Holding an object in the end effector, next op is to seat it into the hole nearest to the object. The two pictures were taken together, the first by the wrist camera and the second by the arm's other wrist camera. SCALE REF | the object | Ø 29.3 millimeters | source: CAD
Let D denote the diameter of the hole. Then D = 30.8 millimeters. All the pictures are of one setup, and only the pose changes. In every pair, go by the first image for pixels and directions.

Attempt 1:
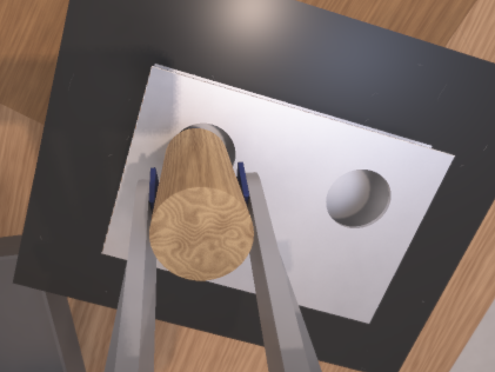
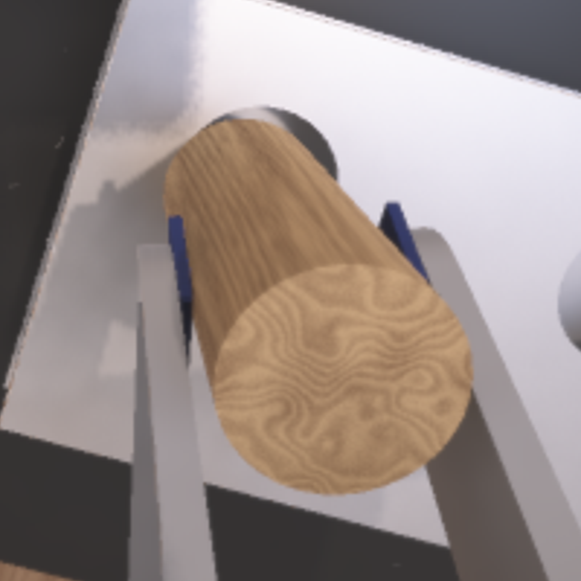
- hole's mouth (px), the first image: [202, 155]

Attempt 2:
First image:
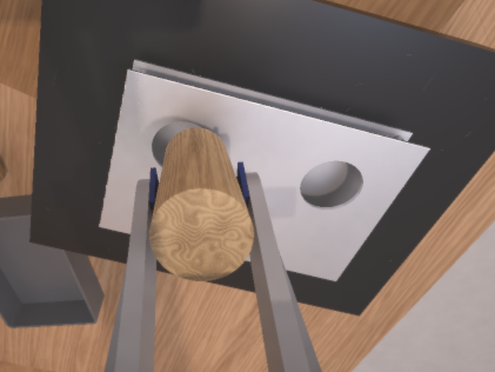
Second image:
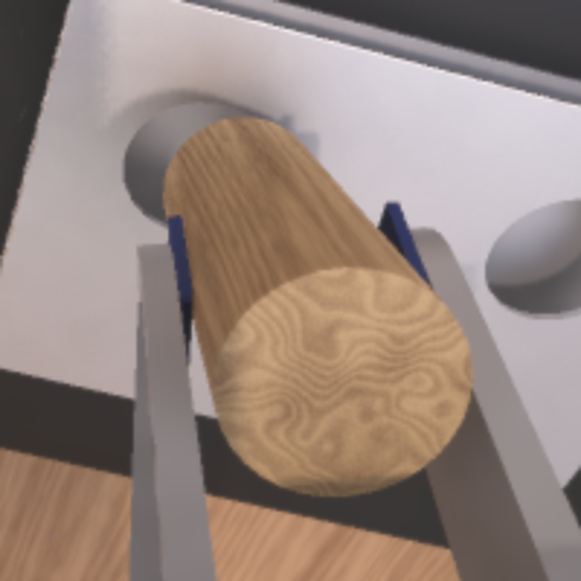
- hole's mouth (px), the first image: [182, 149]

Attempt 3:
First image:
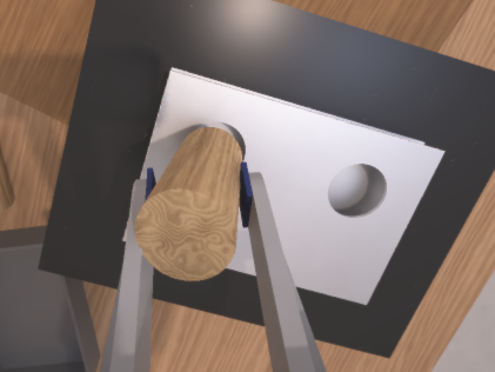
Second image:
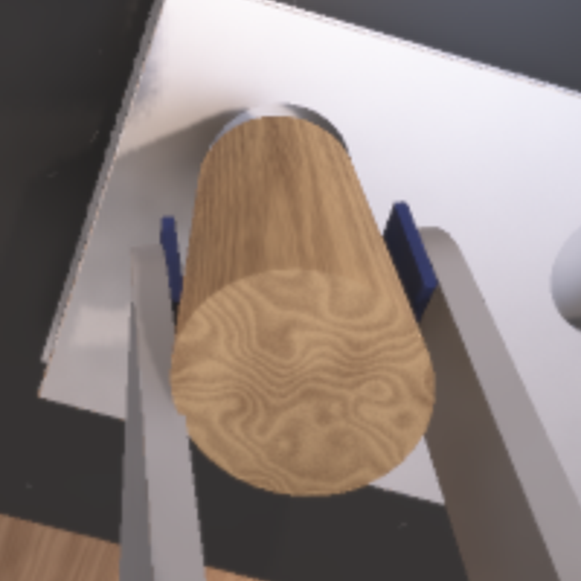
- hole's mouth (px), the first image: [215, 151]

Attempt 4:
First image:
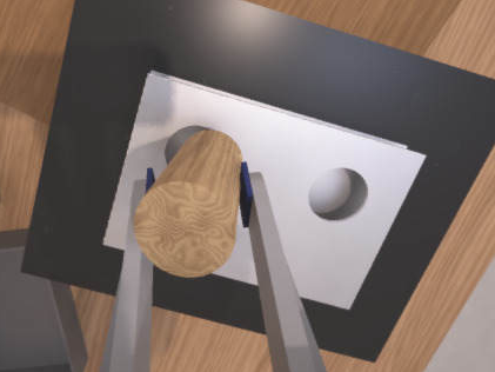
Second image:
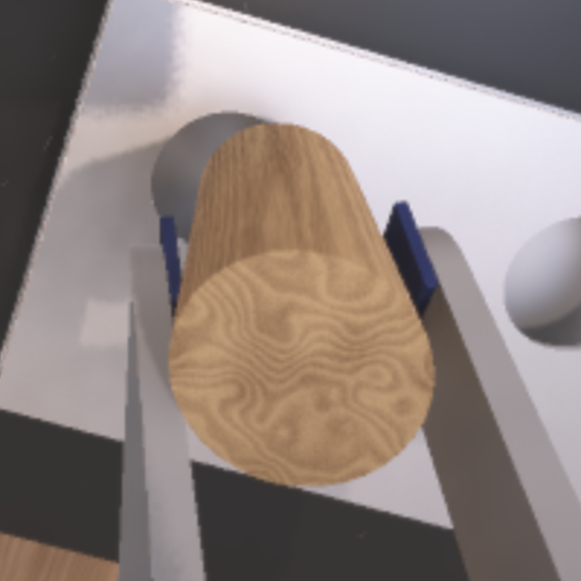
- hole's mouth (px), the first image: [194, 154]

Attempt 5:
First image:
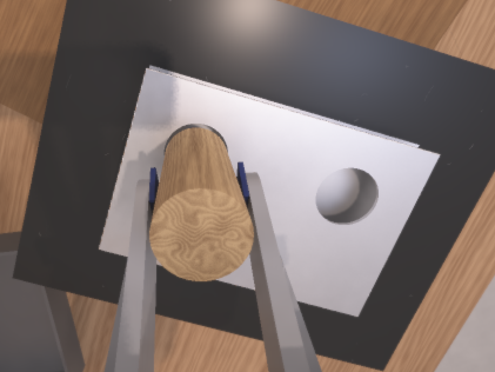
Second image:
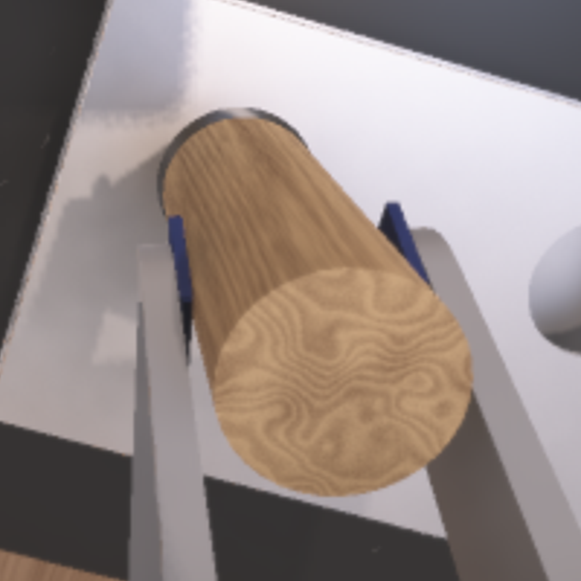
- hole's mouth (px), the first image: [195, 154]

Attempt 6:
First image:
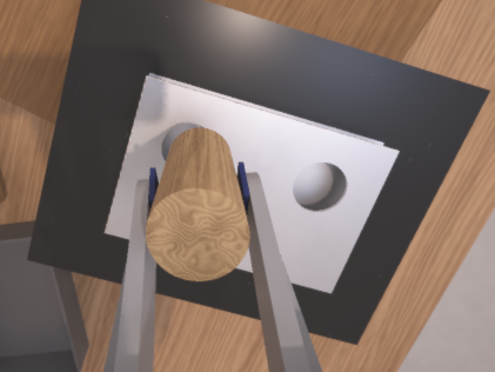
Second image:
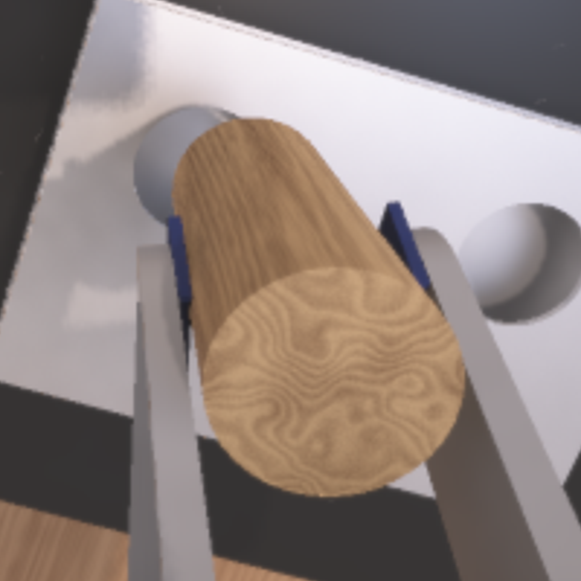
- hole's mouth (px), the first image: [189, 150]
